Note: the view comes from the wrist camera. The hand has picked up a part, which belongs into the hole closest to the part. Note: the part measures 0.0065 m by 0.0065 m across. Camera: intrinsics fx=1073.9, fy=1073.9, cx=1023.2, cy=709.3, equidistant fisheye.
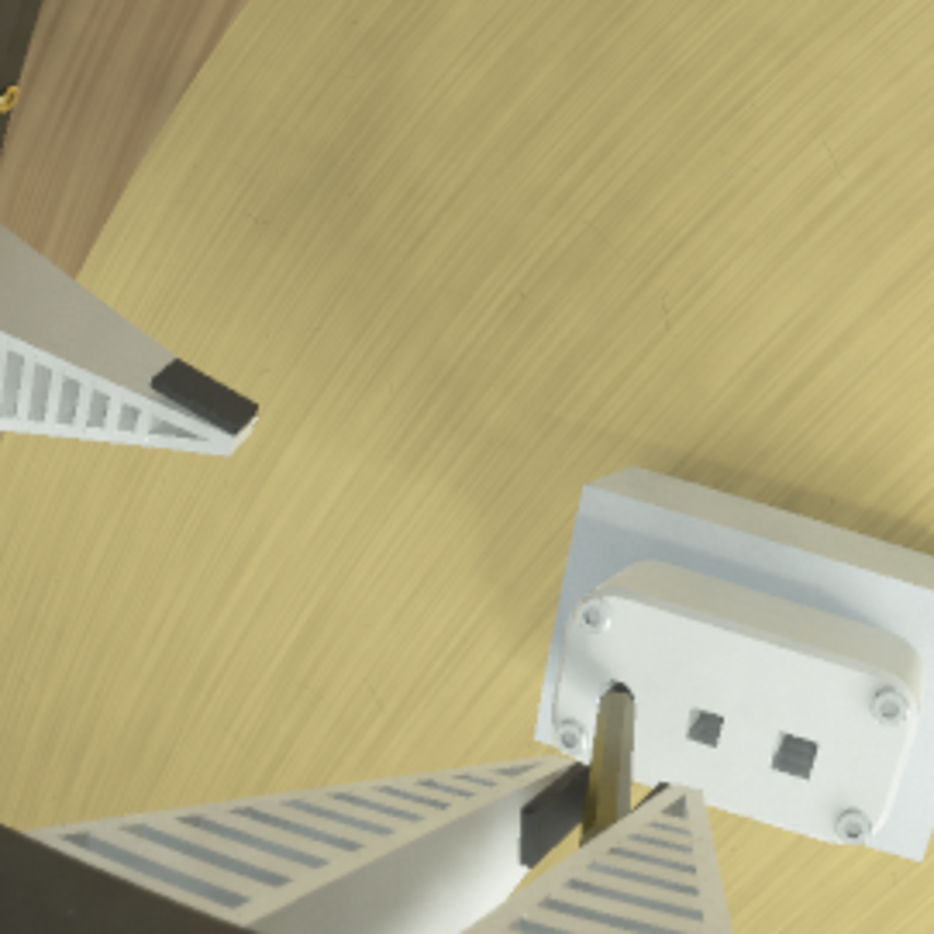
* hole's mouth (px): [616, 699]
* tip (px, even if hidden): [617, 709]
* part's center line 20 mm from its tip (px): [612, 754]
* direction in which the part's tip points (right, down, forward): [-0.31, -0.35, 0.88]
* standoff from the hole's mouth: 4 mm
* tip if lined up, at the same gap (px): [609, 706]
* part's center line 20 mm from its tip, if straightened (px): [576, 751]
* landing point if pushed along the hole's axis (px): [624, 701]

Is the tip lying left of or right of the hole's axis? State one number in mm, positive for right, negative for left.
1

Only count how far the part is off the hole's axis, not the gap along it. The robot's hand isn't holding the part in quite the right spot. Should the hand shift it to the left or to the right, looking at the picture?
It should shift it to the left.

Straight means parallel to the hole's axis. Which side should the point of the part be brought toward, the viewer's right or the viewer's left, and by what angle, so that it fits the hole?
The viewer's right, 17°

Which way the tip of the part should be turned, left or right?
It should be turned to the right.

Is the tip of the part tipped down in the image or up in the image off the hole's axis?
up

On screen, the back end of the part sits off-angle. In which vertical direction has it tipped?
Down
